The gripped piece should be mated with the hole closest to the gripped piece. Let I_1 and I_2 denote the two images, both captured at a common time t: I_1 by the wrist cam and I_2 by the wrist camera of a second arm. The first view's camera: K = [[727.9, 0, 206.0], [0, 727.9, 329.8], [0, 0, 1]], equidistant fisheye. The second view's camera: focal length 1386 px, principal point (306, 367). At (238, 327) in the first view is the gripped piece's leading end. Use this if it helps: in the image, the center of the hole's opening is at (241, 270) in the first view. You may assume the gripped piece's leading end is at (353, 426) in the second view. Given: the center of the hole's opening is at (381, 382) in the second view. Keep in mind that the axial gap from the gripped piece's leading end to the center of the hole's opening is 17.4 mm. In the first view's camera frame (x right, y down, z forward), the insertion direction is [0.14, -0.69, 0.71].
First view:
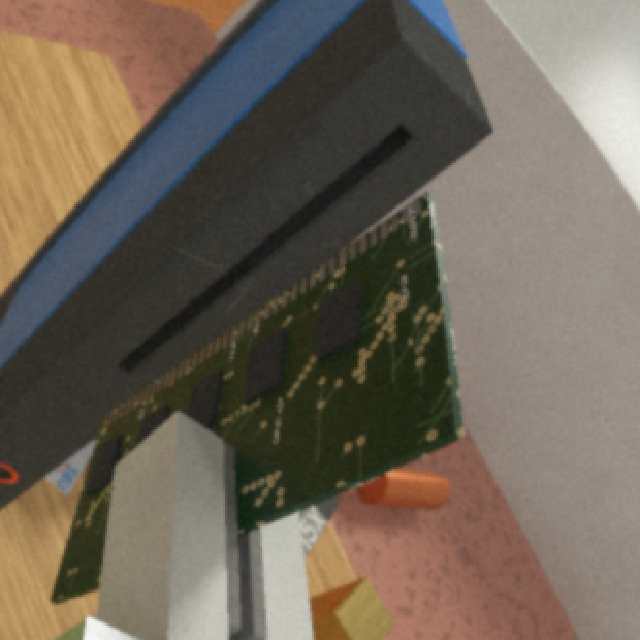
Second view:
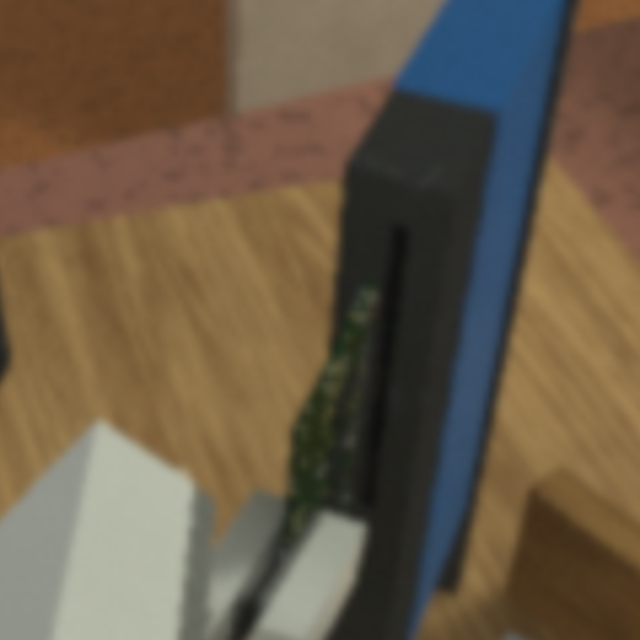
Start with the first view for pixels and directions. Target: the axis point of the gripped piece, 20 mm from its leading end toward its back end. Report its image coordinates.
(222, 423)

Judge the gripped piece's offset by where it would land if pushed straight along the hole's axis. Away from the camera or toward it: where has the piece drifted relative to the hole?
Toward it

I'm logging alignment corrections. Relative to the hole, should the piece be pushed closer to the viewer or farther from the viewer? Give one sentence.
It should be pushed farther from the viewer.

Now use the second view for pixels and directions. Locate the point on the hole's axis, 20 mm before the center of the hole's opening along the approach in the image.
(350, 444)

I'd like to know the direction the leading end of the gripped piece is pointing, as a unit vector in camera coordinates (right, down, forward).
[0.34, -0.65, 0.68]

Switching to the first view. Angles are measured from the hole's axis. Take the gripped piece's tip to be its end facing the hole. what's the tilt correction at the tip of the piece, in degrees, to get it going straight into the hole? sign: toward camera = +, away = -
-2°

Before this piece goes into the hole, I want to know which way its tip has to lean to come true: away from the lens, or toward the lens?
Away from the lens

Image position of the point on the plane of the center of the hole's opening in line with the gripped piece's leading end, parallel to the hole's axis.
(249, 261)

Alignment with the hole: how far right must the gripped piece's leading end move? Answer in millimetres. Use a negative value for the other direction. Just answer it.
-1.0

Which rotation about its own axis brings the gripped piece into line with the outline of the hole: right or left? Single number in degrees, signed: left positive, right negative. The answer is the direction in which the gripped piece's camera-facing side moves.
+2

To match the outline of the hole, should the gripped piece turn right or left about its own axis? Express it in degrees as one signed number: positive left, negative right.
+2

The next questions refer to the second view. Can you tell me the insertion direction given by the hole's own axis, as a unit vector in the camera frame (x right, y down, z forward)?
[0.35, -0.62, 0.70]

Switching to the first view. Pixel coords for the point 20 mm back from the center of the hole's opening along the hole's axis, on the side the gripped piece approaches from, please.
(229, 347)

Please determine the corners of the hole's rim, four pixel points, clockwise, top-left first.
(116, 367), (398, 128), (411, 141), (128, 374)

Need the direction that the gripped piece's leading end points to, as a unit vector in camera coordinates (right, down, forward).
[0.15, -0.71, 0.69]

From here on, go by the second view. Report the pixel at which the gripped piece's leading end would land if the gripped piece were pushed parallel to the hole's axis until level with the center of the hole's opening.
(380, 372)

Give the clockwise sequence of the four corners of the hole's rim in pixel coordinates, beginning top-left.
(391, 227), (407, 231), (372, 510), (359, 506)

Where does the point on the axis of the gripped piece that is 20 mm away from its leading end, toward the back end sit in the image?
(320, 496)
